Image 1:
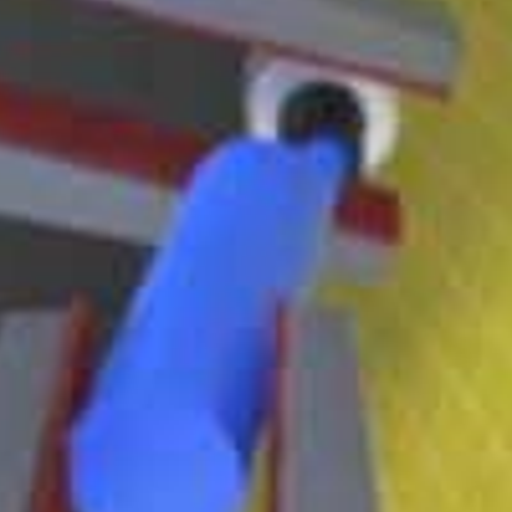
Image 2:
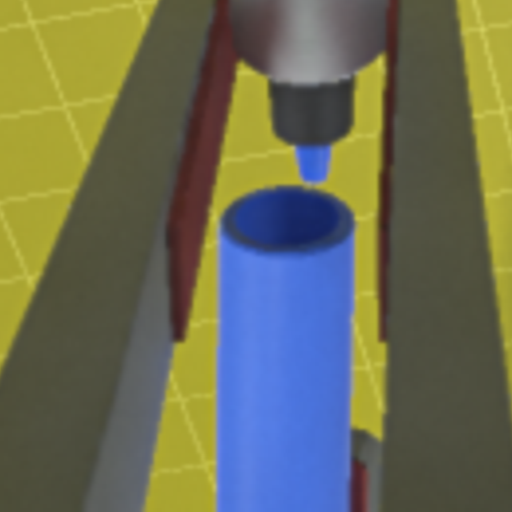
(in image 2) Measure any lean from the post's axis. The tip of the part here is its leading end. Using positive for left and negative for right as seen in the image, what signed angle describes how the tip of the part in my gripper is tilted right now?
-2°
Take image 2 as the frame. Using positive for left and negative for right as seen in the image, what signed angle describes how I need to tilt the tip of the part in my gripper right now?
2°
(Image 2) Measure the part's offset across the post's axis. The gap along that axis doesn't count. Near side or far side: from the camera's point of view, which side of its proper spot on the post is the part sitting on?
Near side
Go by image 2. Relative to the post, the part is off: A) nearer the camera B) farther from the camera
A
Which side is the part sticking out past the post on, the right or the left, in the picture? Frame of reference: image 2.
left
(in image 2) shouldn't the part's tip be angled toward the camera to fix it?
yes
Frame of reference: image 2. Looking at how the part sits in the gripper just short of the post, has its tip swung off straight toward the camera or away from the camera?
Its tip has swung 8° away from the camera.
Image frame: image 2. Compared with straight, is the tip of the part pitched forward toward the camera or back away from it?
The tip is pitched back away from the camera.
